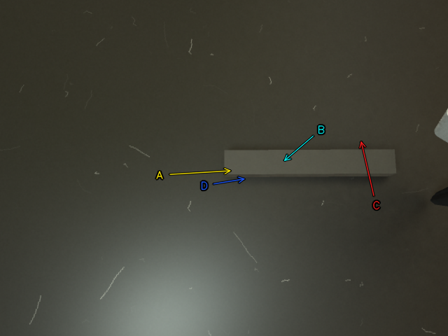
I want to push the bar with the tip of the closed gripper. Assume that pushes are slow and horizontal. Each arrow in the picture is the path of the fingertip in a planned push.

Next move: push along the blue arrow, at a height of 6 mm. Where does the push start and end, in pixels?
From (213, 183) to (244, 178)

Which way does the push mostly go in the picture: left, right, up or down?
right

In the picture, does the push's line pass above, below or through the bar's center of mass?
Through it

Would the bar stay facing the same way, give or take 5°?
Yes.
